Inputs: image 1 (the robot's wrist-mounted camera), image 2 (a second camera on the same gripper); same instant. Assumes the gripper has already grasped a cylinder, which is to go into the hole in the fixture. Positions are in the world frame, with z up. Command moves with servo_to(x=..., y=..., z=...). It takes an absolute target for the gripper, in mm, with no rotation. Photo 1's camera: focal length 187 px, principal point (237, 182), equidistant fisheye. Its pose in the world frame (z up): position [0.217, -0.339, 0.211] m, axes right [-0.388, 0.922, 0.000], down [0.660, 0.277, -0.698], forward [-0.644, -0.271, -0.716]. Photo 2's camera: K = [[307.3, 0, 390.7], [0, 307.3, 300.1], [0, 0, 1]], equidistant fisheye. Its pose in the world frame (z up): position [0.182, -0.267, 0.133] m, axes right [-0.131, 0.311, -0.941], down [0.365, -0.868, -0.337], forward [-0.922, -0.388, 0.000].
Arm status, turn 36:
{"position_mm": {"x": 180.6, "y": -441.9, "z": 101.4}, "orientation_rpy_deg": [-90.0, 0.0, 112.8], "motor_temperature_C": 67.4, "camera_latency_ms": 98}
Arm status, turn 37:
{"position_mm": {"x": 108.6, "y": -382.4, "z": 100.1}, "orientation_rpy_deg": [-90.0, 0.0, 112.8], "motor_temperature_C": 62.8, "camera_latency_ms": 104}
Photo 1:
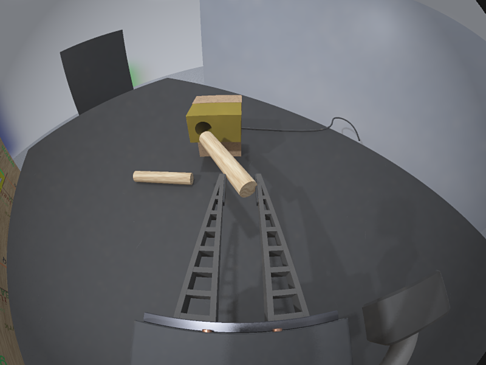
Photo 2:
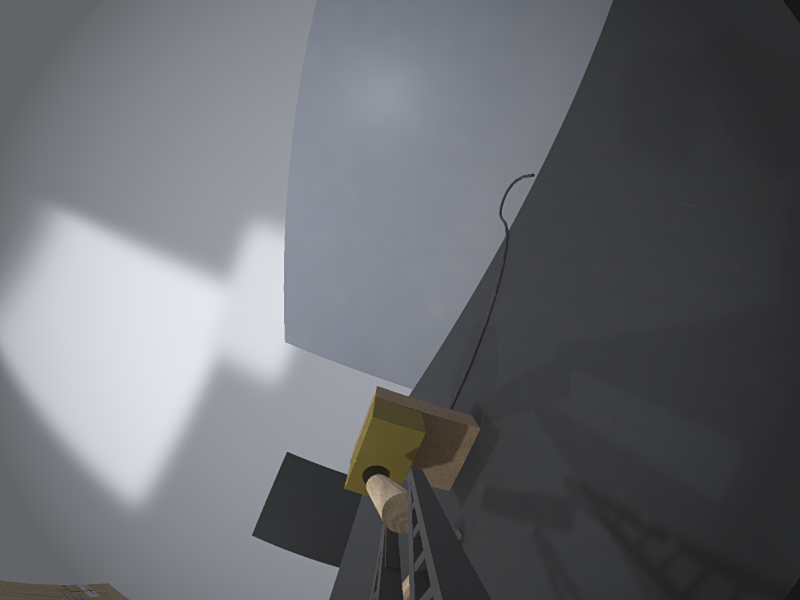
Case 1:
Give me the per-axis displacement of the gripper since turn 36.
{"x": -72.0, "y": 59.5, "z": -1.3}

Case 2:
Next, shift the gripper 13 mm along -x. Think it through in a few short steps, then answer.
Now at {"x": 108.6, "y": -382.4, "z": 100.1}
Move by {"x": -13.0, "y": 0.0, "z": 0.0}
x: 108.6 - 13.0 = 95.6
y: -382.4 + 0.0 = -382.4
z: 100.1 + 0.0 = 100.1
=> servo_to(x=95.6, y=-382.4, z=100.1)

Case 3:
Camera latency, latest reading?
104 ms
